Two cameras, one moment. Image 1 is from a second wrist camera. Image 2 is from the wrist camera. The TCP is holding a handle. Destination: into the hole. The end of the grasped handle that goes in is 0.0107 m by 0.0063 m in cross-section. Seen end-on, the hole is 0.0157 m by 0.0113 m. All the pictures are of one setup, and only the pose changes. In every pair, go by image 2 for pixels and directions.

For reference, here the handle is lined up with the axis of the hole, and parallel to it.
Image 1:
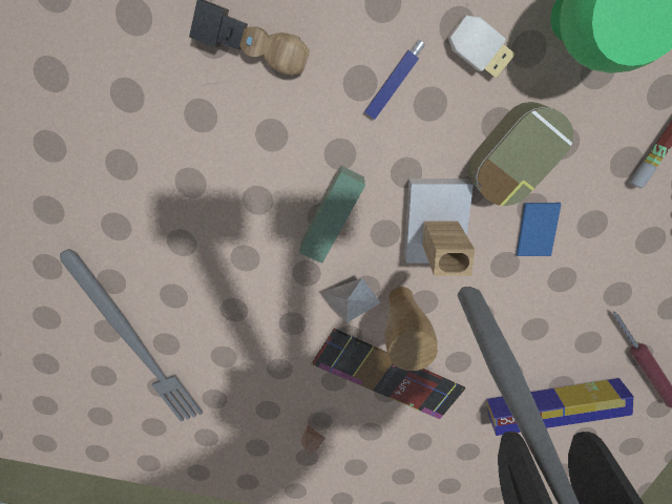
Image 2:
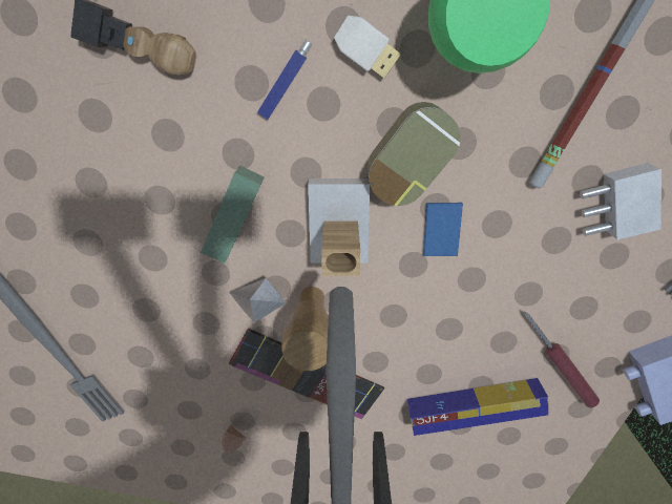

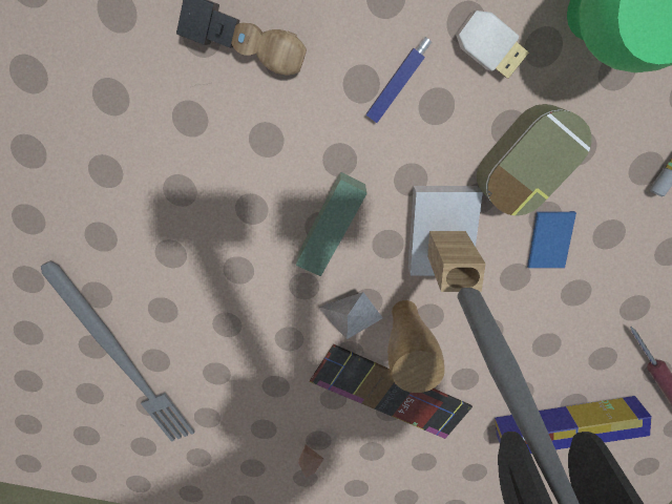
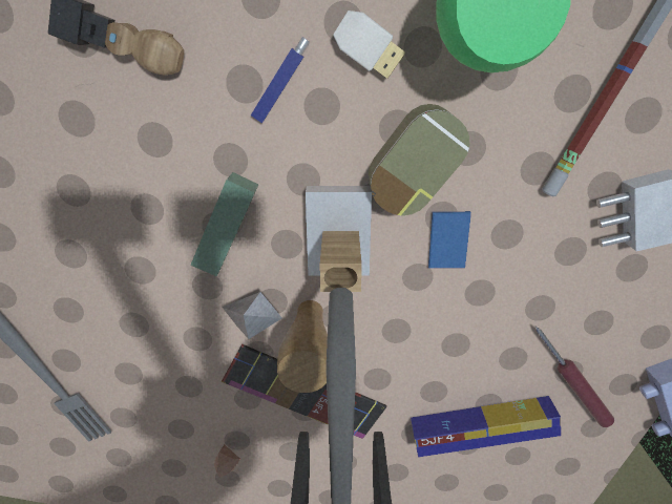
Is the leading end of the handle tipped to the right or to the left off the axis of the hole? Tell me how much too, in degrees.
0 degrees
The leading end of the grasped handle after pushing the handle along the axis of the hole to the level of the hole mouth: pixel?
(340, 282)

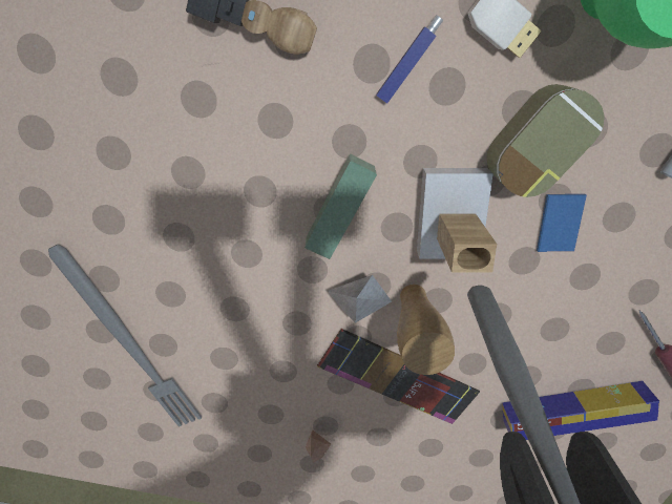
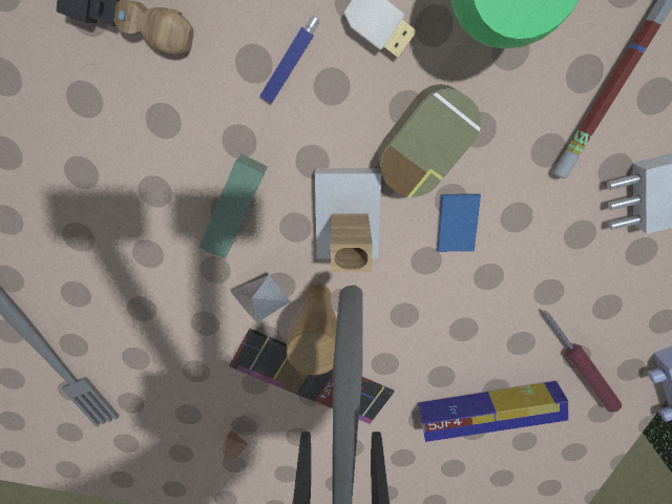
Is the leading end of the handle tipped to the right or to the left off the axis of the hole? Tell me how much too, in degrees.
right, 2 degrees
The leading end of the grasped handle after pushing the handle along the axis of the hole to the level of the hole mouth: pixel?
(350, 276)

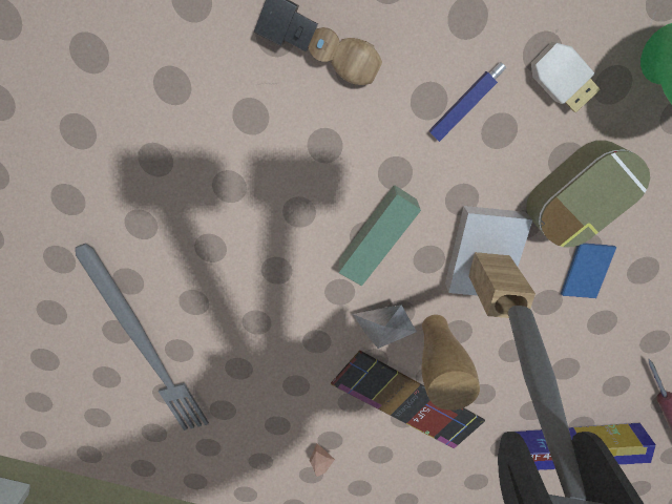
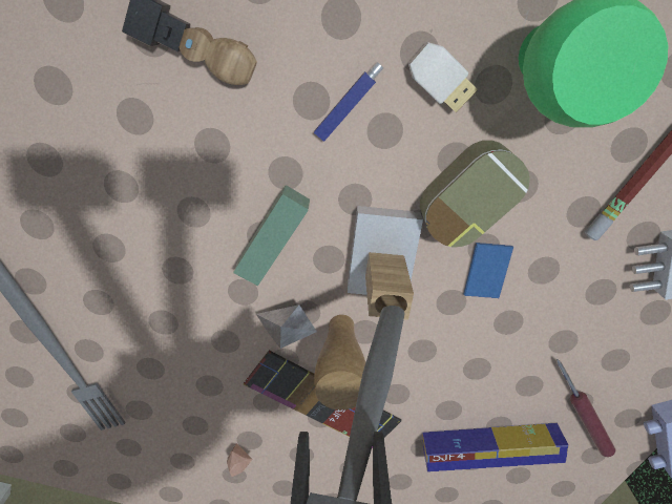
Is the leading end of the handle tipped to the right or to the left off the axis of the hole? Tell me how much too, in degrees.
right, 10 degrees
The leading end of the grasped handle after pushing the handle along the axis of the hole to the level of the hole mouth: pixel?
(392, 299)

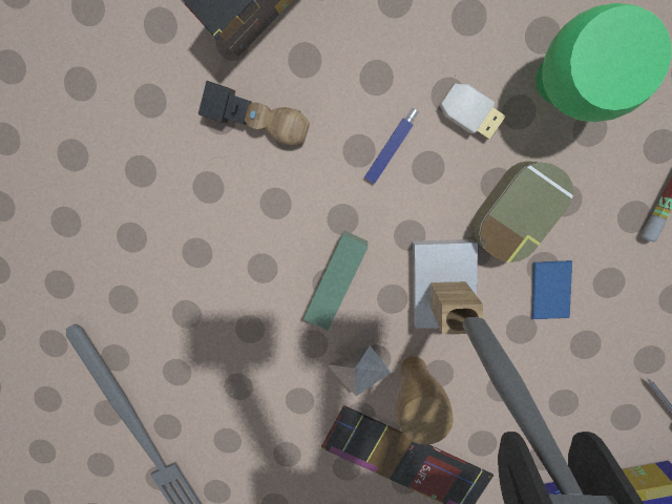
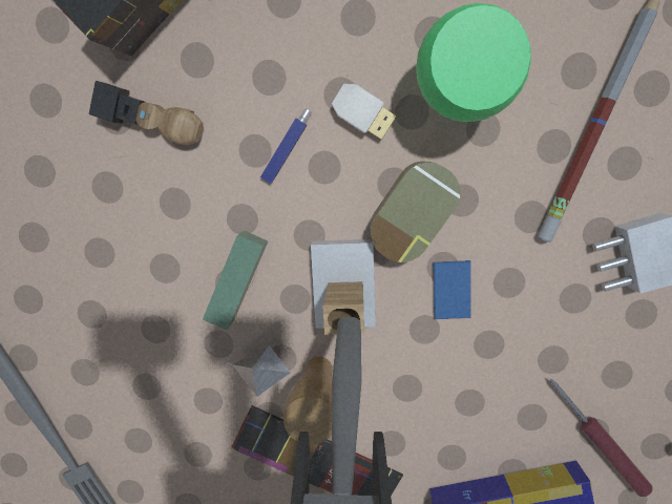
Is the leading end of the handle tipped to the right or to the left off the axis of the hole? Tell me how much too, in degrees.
left, 1 degree
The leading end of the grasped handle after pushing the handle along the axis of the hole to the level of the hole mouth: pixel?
(349, 314)

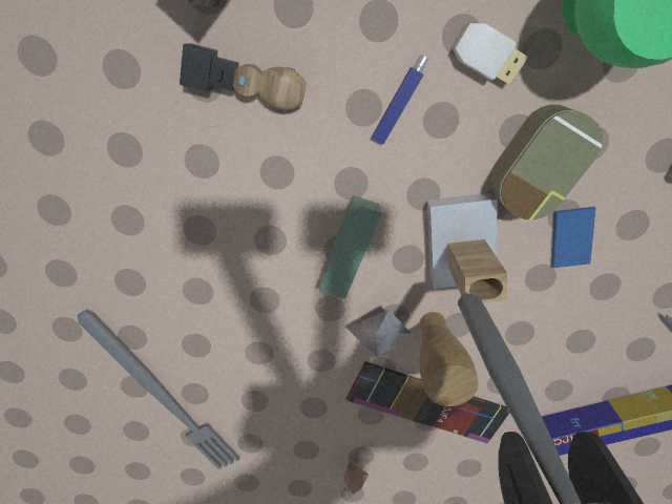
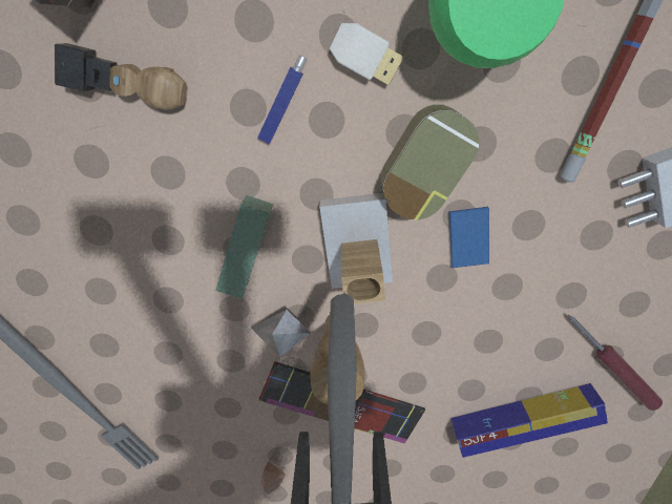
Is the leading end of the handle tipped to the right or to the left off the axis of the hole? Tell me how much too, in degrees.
0 degrees
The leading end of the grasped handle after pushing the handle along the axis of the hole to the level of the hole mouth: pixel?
(342, 291)
